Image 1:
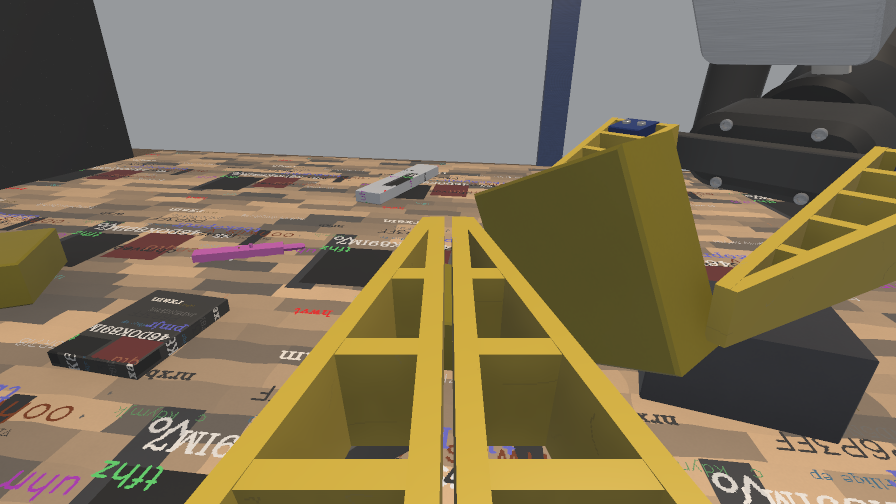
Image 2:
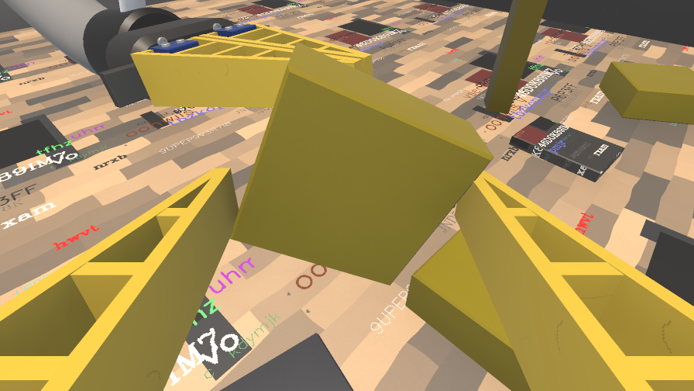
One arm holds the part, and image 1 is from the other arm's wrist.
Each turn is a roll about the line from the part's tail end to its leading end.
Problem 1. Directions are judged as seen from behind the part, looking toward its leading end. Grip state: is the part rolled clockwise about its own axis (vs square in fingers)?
yes

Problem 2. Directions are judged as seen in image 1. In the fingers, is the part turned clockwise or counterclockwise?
counterclockwise

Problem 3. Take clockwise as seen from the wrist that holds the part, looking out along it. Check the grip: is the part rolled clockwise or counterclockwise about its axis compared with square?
clockwise

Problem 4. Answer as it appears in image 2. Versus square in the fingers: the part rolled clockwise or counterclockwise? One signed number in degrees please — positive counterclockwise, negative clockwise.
-24
